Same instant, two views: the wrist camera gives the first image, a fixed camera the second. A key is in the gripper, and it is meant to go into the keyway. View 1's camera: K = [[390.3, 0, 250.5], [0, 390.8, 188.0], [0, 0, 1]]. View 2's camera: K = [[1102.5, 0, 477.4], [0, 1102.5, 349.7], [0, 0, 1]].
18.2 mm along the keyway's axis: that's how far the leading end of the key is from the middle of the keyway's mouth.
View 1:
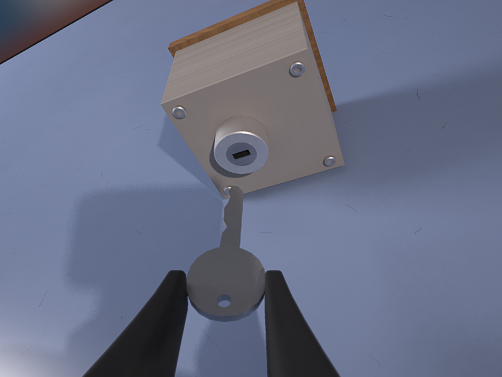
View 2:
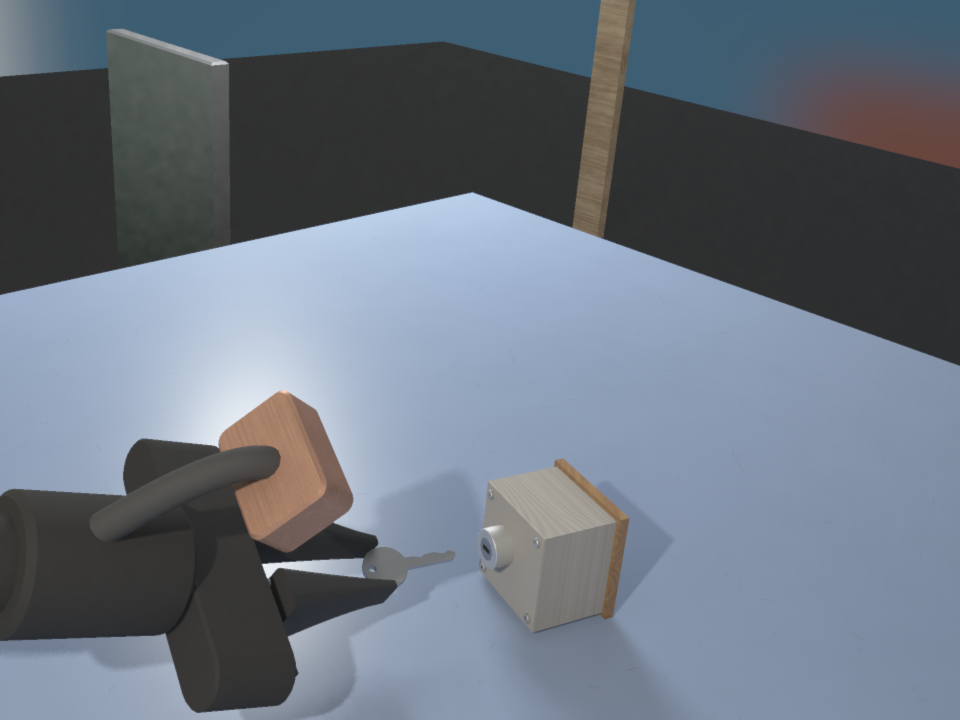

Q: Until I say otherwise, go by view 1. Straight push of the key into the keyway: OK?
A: Not yet. Tilt the key's tail end 2° right, pivoting on its tip. Turn it 22° counterclockwise, as seen from its tail end. Move the key 2.0 mm right and 1.0 mm to the near side. Then push it straight in.
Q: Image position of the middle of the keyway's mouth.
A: [241, 154]
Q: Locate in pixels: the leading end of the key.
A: [235, 188]
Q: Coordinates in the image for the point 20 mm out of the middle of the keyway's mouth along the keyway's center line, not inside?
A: [240, 189]
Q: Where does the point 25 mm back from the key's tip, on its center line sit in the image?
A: [230, 241]
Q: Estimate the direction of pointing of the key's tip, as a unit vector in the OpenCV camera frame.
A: [0.04, -0.71, 0.71]
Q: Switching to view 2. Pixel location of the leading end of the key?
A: [454, 554]
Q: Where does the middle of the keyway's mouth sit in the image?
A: [486, 549]
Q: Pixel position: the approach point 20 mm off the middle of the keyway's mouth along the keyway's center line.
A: [453, 557]
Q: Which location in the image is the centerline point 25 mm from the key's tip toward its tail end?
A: [411, 562]
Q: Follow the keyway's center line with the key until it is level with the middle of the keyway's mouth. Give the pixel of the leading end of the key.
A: [484, 547]
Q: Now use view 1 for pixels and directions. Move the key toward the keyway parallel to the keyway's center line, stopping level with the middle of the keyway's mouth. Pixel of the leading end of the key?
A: [236, 156]
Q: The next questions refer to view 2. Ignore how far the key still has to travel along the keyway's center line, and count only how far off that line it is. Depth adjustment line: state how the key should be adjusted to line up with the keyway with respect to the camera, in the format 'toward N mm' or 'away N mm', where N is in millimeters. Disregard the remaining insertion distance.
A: toward 1.8 mm
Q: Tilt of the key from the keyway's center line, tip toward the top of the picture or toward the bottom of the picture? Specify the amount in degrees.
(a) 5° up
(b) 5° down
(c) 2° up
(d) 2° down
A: d
